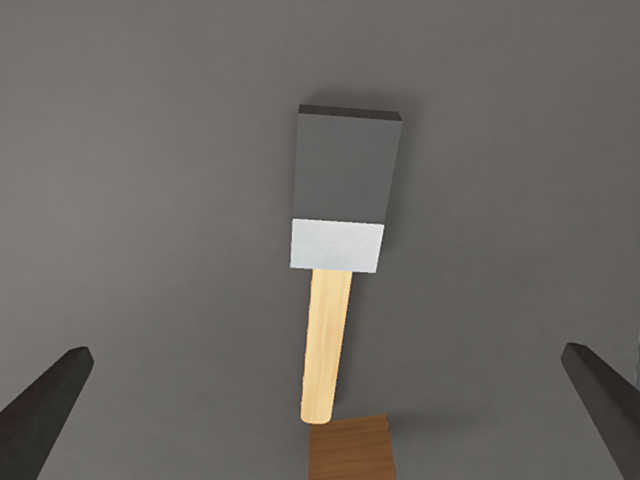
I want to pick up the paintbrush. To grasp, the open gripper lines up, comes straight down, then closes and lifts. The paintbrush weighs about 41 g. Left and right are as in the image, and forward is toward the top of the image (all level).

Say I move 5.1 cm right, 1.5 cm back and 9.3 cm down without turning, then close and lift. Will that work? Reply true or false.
false

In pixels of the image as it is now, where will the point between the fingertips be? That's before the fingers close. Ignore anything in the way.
(440, 213)

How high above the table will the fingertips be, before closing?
0.9 cm

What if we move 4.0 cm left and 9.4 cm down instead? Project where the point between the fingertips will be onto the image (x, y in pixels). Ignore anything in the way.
(227, 179)

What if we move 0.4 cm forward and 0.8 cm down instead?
(325, 317)

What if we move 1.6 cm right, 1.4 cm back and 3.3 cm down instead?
(374, 303)

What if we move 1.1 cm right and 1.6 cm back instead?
(369, 397)

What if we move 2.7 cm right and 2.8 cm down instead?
(417, 278)

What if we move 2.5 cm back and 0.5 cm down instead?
(325, 403)
